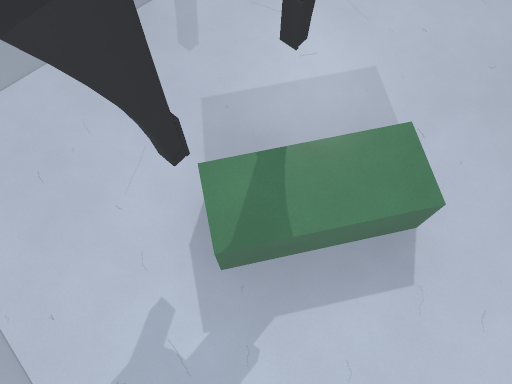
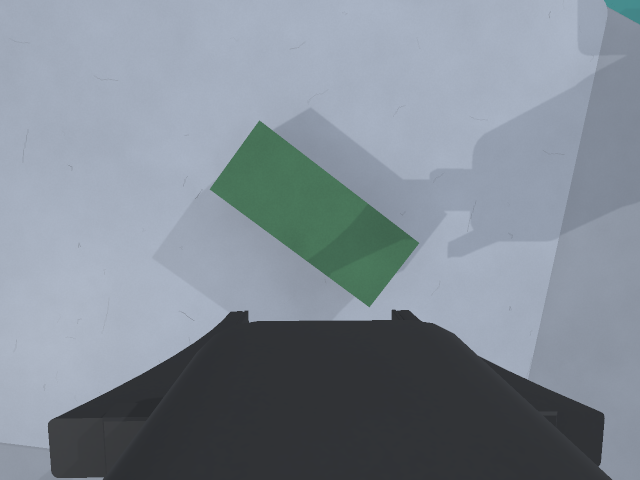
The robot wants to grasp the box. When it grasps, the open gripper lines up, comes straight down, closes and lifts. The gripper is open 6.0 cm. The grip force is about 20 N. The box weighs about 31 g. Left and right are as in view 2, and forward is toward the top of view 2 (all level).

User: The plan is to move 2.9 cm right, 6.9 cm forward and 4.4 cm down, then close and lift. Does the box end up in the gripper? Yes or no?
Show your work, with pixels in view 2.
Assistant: Open fingertips: (315, 162) and (431, 163)
Their height above the table: 1.4 cm
Way in: a finger hits the box at (313, 161).
Answer: No
